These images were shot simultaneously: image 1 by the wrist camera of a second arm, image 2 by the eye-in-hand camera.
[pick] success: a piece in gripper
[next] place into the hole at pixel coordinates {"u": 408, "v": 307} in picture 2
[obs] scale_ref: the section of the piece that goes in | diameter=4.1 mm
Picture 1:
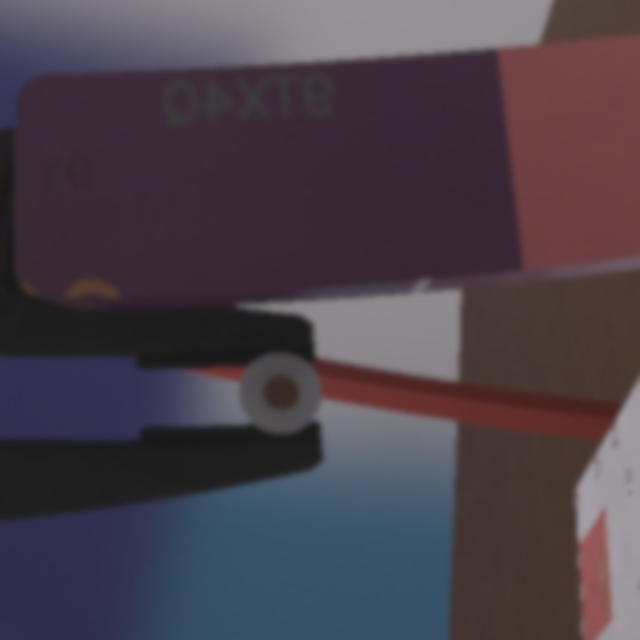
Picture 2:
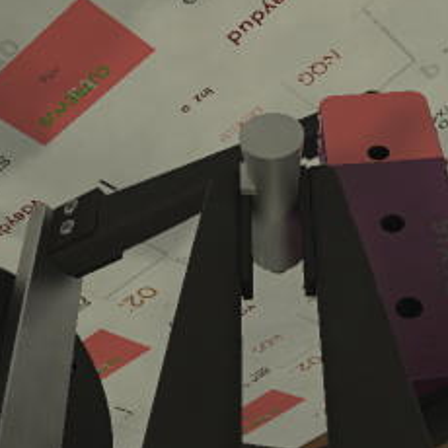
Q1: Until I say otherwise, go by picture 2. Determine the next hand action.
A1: Swing the piece's tail end 4.4 degrees further from the camera, pivoting on its tip. Shift the piece 22.3 mm to the right and 8.6 mm nearer to the camera. Then slide it straight in.
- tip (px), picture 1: [281, 392]
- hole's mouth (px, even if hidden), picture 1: [172, 215]
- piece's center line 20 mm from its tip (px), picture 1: [277, 394]
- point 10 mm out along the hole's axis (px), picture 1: [183, 227]
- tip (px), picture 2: [278, 264]
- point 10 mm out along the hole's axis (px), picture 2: [414, 270]
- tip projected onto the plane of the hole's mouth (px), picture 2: [278, 265]
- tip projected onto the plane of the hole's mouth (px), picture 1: [281, 392]
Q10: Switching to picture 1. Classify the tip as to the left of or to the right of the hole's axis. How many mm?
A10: 12.9 mm right
